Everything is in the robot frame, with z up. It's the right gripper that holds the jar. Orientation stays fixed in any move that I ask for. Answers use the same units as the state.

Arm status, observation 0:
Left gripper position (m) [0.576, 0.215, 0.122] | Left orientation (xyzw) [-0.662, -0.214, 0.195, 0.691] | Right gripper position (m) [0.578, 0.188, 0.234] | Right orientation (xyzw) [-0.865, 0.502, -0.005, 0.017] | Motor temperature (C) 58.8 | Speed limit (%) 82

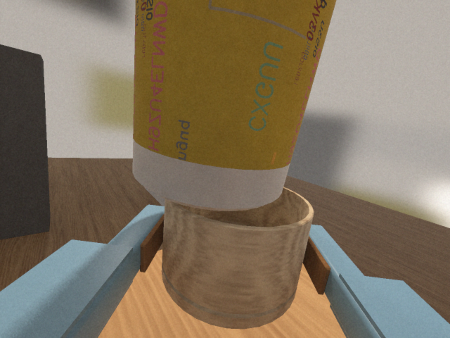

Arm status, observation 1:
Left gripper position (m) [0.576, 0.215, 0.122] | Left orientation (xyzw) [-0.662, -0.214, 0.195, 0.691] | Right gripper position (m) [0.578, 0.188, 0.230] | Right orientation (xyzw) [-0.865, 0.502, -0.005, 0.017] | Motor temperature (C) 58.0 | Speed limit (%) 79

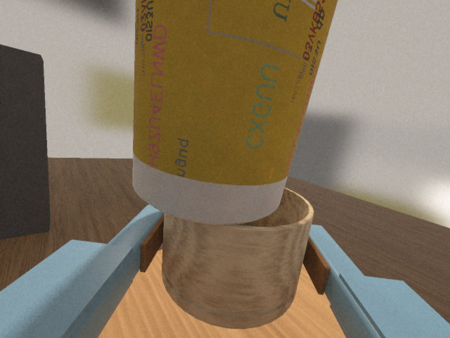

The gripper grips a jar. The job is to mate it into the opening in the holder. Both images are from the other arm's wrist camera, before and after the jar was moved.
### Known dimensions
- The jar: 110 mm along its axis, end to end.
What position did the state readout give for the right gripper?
[0.578, 0.188, 0.230]
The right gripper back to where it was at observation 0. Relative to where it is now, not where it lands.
[0.000, 0.000, 0.004]
